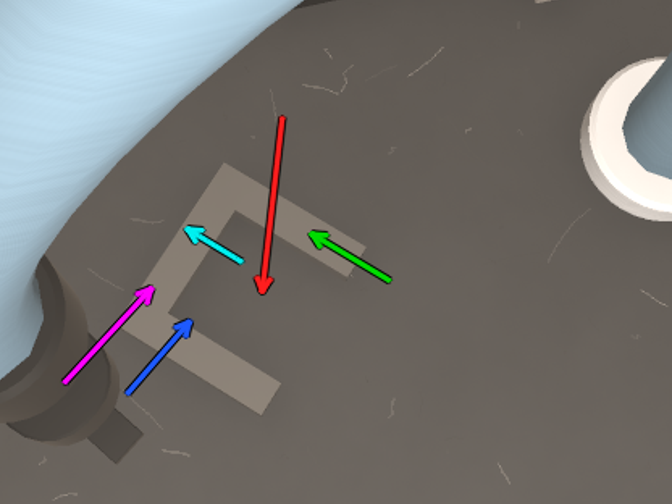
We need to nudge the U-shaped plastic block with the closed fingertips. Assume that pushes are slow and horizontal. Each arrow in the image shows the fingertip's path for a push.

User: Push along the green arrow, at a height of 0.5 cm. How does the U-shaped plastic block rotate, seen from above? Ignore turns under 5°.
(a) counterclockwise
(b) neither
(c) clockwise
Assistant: a

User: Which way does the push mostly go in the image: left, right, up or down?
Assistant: left
